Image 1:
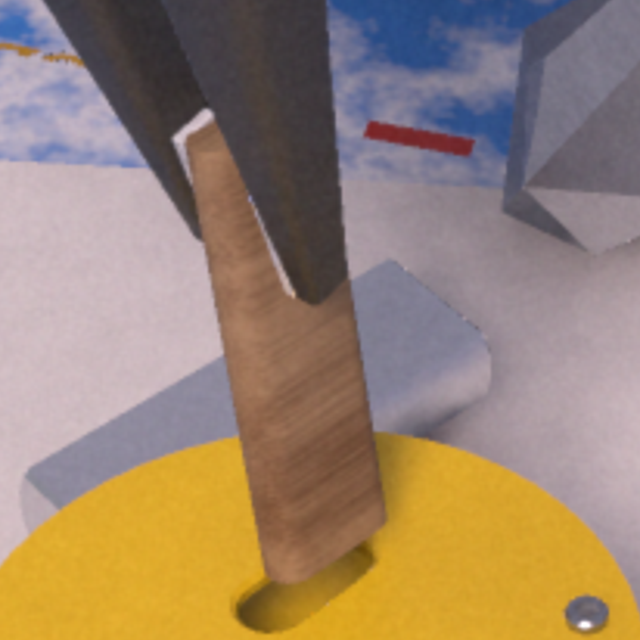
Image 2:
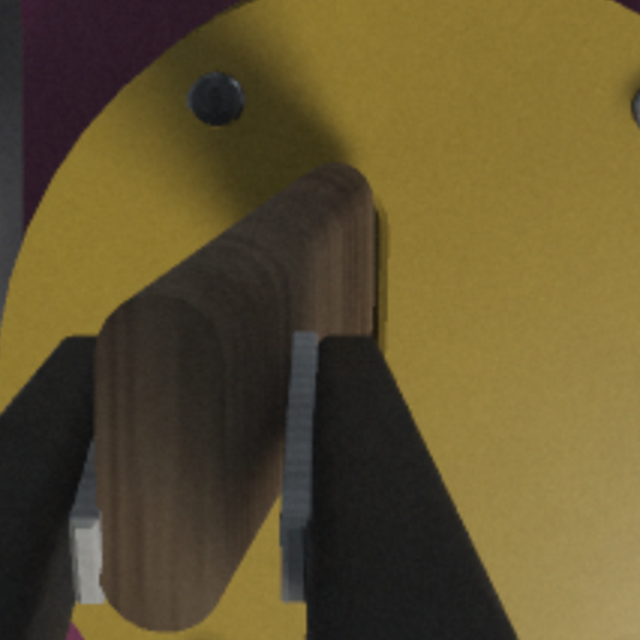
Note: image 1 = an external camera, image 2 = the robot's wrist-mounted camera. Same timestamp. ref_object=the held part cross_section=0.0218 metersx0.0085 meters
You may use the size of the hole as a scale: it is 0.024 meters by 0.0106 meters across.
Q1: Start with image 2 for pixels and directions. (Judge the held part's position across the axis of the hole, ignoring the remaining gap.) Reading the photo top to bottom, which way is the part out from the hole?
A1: Toward the top
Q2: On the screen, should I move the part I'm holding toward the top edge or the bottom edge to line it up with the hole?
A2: bottom
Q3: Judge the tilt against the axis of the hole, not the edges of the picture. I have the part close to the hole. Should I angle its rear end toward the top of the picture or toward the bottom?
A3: Bottom
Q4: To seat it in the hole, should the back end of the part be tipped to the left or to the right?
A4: right
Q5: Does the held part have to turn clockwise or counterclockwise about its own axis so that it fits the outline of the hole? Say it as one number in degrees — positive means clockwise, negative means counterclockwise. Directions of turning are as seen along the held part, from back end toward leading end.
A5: 1
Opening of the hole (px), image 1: (305, 577)
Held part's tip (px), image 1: (326, 542)
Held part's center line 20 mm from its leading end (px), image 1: (306, 429)
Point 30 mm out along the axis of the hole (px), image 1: (289, 424)
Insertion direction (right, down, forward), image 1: [0.05, 0.78, 0.63]
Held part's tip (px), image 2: (335, 259)
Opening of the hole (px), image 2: (332, 287)
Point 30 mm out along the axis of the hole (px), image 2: (329, 371)
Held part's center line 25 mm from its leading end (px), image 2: (293, 309)
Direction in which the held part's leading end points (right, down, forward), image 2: [0.16, -0.06, 0.99]
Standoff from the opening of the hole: 4.2 mm
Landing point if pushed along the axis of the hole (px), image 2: (335, 251)
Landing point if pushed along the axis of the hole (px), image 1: (328, 563)
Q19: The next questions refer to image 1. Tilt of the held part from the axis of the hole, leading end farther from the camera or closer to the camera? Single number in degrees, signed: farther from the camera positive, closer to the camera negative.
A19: -9
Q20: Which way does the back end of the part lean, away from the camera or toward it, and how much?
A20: Away from the camera, 9 degrees.
